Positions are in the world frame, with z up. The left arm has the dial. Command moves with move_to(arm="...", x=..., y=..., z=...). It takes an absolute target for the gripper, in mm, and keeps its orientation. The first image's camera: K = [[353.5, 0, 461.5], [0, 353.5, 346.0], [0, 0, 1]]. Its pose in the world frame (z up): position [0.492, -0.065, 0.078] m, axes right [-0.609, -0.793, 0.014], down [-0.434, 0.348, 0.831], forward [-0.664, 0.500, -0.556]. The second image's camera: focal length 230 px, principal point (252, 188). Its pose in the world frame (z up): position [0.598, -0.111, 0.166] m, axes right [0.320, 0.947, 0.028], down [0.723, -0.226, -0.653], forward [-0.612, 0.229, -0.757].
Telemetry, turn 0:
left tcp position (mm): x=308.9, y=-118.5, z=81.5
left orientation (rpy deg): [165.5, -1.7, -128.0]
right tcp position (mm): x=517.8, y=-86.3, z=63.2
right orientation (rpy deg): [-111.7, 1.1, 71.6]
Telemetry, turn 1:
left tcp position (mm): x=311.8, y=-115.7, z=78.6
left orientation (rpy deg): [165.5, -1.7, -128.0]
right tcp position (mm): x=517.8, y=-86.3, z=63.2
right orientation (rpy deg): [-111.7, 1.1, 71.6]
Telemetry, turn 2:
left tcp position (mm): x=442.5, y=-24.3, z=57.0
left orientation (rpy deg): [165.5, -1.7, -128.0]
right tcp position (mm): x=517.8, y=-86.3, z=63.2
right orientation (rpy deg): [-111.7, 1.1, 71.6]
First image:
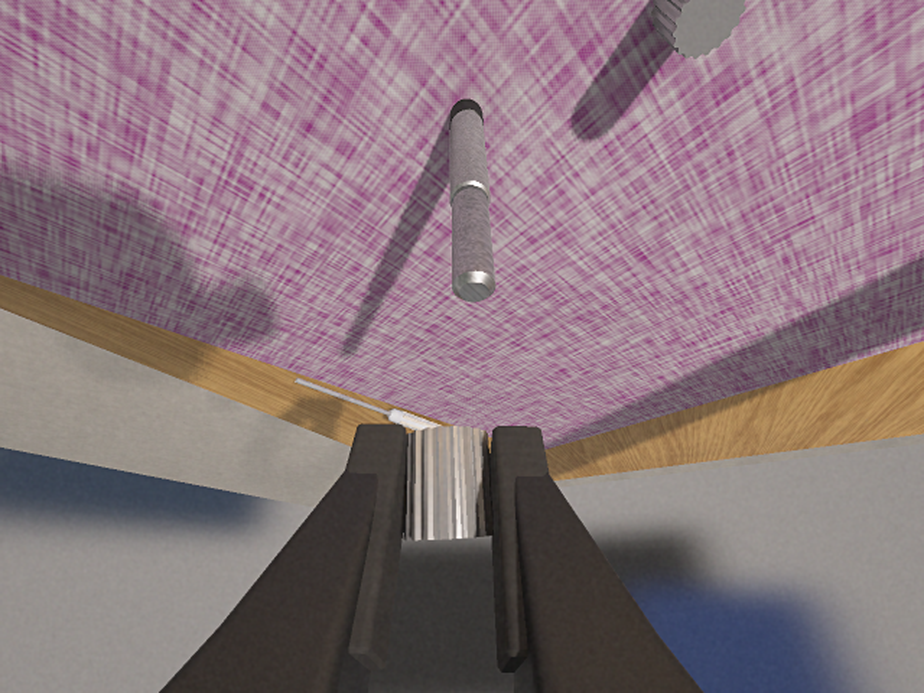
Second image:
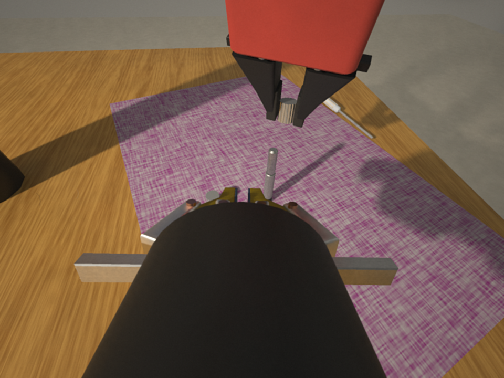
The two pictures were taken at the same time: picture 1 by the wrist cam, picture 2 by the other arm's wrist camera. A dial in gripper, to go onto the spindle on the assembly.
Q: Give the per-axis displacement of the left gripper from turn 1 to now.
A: x=130.7, y=91.4, z=-21.6
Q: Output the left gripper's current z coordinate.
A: 57.0
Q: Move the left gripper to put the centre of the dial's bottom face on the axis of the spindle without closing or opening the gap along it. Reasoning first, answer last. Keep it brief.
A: Now at x=442.5, y=-24.3, z=57.0
Move by x=4.7, y=-10.7, z=0.0
x: 442.5 + 4.7 = 447.2
y: -24.3 - 10.7 = -35.0
z: 57.0 + 0.0 = 57.0
=> move_to(arm="left", x=447.2, y=-35.0, z=57.0)
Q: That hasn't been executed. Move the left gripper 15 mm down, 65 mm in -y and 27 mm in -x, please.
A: move_to(arm="left", x=415.5, y=-89.3, z=42.0)
